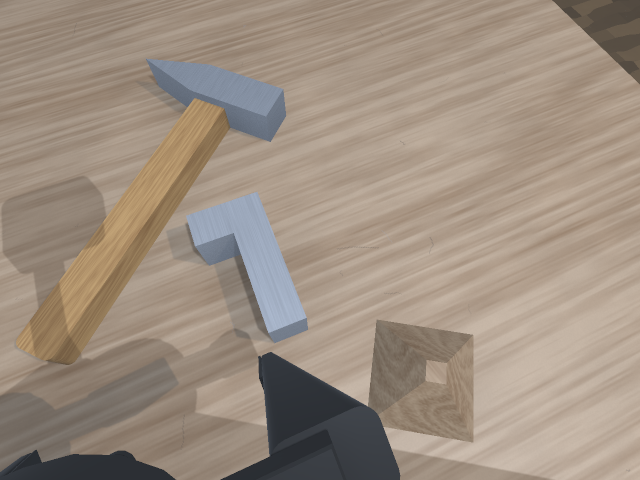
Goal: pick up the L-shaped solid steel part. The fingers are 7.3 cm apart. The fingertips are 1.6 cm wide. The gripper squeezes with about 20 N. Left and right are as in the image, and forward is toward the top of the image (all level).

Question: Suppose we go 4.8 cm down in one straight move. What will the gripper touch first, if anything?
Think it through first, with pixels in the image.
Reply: Path of the gripper's tip: (161, 423) to (201, 421)
Height above the table: 9.5 cm to 4.7 cm
Nothing is in the way.
Answer: Nothing
